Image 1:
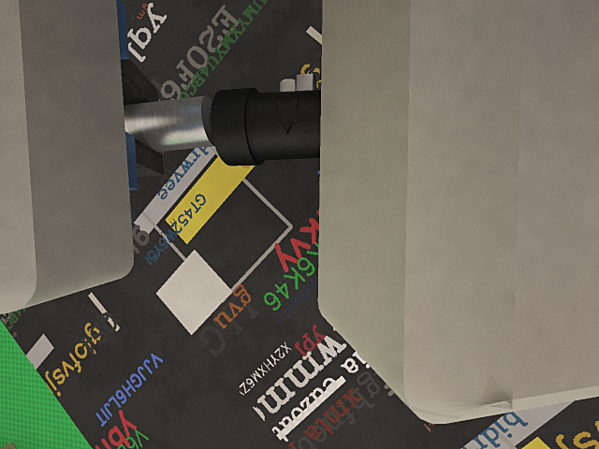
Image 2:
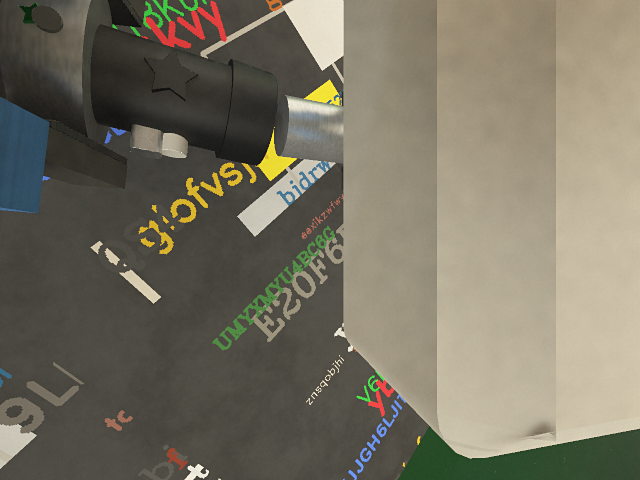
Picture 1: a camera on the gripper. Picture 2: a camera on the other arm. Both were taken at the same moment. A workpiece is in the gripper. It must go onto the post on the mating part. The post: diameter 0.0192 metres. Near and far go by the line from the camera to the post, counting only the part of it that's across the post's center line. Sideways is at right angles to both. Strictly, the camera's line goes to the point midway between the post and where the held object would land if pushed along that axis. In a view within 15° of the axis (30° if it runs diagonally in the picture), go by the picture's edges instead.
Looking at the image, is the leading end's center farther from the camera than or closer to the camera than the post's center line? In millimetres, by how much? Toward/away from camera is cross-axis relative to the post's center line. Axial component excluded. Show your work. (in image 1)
Image 1: leading end at (227, 129), post at (211, 121)
Image 2: leading end at (263, 121), post at (280, 126)
Let g be the gap along the axis, d the offset away from image 1's camera, and s the offset downward in image 1
s ≈ 3.6 mm
In image 1 it looks 5.7 mm out along the axis: 0.94 g + 0.34 d - 0.01 s = 5.7
In image 2 it looks -0.7 mm across the axis (down is positive): 0.67 d - 0.74 s = -0.7
Solving: g = 5.0 mm, d = 2.9 mm
Answer: 2.9 mm farther
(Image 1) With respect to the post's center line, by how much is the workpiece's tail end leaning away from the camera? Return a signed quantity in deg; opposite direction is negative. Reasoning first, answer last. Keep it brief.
If it were straight, the workpiece would be seen about 73° from end-on
It's seen about 66° from end-on
Its tail end leans 73 - 66 = 7° closer to the camera, so its leading end points farther from the camera
Answer: -7
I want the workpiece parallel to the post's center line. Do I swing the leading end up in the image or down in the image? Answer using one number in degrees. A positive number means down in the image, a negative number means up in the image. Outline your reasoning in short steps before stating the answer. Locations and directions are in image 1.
Leading end at (227, 129)
30 mm back along its center line: (298, 126)
If it were straight, that would be at (299, 122)
The difference has a component of 3.7 px down in the image
At about 2.64 px/mm, that's 3.7 / 2.64 = 1.4 mm
Its tail end leans asin(1.4 / 30) = 3° that way, so its leading end points up in the image
Answer: 3
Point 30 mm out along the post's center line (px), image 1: (285, 113)
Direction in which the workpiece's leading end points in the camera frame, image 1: [-0.98, -0.02, 0.18]
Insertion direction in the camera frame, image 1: [-0.99, 0.07, 0.10]
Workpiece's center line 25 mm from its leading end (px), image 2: (182, 99)
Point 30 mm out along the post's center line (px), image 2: (181, 111)
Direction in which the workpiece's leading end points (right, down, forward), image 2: [0.89, 0.09, 0.45]
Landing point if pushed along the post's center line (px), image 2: (277, 123)
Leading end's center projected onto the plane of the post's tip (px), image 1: (215, 130)
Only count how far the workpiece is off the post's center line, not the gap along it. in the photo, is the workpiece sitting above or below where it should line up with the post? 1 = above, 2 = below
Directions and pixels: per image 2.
1
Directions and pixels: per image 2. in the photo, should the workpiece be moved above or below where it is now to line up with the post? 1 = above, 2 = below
2
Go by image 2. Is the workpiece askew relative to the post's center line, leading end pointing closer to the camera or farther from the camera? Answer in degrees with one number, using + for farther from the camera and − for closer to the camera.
3
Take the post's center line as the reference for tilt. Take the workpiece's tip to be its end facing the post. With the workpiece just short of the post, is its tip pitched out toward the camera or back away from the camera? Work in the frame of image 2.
Back away from the camera
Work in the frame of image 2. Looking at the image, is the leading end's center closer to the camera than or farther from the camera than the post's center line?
Farther
